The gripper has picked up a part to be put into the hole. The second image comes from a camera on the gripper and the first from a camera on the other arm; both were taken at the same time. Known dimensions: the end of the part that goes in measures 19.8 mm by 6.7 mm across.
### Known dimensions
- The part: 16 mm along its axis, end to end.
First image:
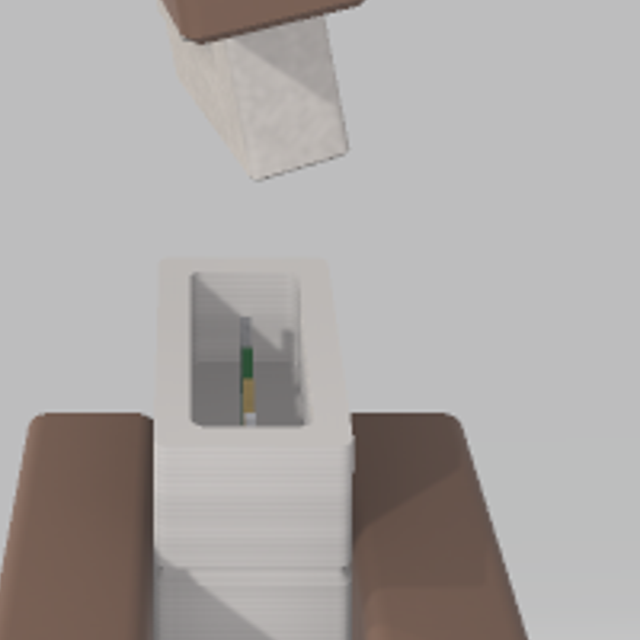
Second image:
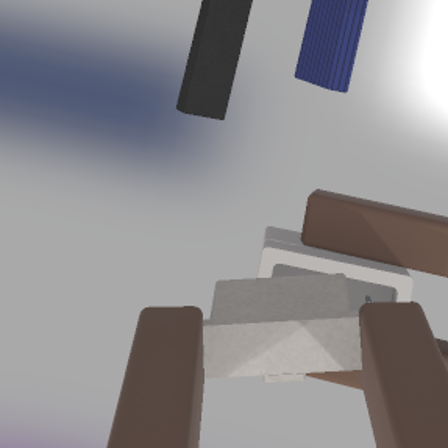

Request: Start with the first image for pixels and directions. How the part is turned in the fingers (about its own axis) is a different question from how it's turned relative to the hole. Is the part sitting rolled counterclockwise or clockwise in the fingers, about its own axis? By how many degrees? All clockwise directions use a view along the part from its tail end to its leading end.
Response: 3 degrees counterclockwise
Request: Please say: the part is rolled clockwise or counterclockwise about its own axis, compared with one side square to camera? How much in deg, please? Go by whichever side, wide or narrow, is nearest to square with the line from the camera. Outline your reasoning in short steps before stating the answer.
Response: Across its leading end, its midline runs from (211, 128) to (305, 100)
Square to the camera, that would run from (210, 124) to (307, 104)
So it's rolled about 12° counterclockwise
Answer: 12 degrees counterclockwise
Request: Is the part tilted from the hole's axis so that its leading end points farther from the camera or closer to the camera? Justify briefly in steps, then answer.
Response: If it were straight, the part would be seen about 69° from end-on
It's seen about 67° from end-on
Its tail end leans 69 - 67 = 2° closer to the camera, so its leading end points farther from the camera
Answer: farther
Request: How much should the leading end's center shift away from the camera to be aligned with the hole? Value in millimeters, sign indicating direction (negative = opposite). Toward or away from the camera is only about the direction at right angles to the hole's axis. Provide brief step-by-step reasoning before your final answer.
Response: Leading end at (259, 114), hole at (247, 343)
Gap along the axis ≈ 11.9 mm
Pushed straight in, it lands at (258, 283)
Its miss has a component of 60.0 px farther from the camera
Scale that way ≈ 7.09 px/mm
Offset = 60.0 / 7.09 = 8.5 mm
Answer: -8.5
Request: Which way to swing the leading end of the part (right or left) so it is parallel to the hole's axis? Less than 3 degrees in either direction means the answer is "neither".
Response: left
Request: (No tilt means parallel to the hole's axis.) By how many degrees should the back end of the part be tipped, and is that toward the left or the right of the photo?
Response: 11°, toward the right.
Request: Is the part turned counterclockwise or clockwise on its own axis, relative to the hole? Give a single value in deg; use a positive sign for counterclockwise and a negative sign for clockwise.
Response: 15
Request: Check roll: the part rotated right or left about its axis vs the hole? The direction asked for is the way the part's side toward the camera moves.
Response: right
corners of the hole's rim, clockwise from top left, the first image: (190, 271), (297, 271), (315, 426), (189, 426)
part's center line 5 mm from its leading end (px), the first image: (245, 44)
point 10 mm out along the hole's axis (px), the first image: (248, 193)
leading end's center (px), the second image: (281, 297)
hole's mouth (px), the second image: (332, 298)
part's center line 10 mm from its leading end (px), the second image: (281, 327)
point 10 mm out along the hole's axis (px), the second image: (335, 313)
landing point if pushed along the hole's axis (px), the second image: (281, 282)
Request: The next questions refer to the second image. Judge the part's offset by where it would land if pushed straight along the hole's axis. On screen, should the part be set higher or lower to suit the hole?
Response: lower
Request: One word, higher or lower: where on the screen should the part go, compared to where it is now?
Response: lower
